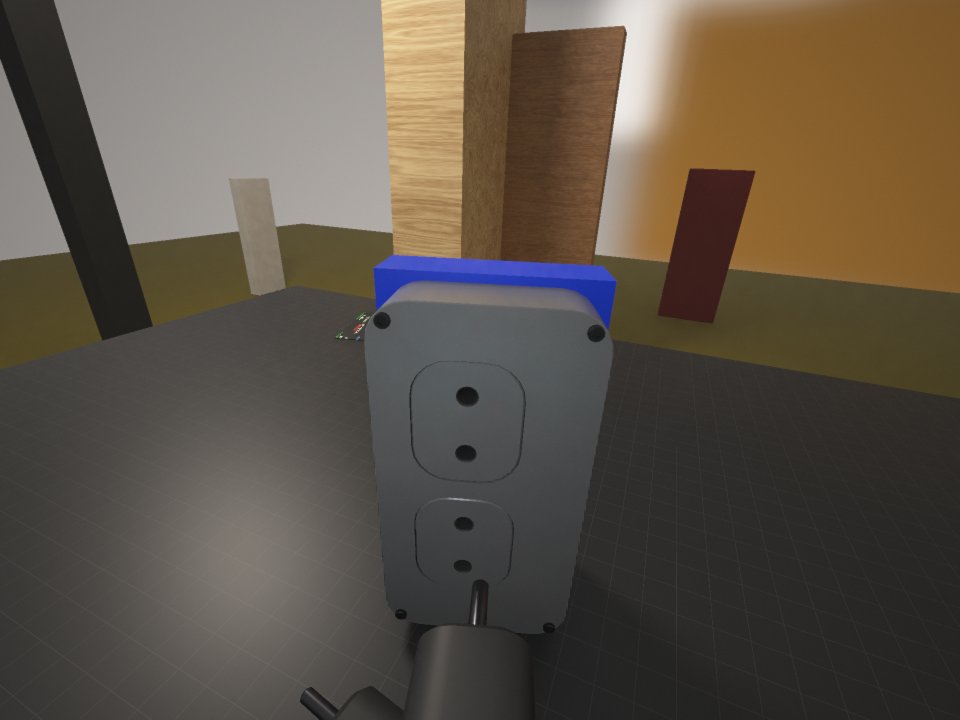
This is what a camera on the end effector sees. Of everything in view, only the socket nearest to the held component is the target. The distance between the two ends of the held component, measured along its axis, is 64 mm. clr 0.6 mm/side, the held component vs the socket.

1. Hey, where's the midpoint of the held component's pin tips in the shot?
[479, 608]

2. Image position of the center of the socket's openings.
[463, 546]

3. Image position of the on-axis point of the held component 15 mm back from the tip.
[475, 665]

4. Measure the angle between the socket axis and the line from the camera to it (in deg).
48

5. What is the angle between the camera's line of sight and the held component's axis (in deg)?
53

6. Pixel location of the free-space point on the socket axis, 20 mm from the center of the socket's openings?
[455, 602]

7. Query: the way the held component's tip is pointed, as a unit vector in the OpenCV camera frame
[0.07, -0.39, 0.92]

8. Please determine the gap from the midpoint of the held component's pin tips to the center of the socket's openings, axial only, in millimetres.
23.6

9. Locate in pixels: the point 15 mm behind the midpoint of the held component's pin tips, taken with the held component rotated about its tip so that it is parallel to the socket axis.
[475, 666]

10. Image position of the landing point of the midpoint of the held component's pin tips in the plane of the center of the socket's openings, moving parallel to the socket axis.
[485, 540]

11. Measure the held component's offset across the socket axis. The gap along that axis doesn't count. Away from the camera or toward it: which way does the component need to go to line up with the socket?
away

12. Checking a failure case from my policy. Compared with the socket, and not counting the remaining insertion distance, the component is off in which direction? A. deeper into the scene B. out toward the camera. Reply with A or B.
B

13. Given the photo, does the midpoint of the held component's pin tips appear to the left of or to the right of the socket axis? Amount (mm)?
7.0 mm right

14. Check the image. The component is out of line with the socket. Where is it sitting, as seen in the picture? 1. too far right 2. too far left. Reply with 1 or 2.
1

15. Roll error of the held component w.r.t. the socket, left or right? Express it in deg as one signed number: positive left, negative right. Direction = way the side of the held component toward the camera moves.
+1

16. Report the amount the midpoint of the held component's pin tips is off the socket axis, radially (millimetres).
7.9
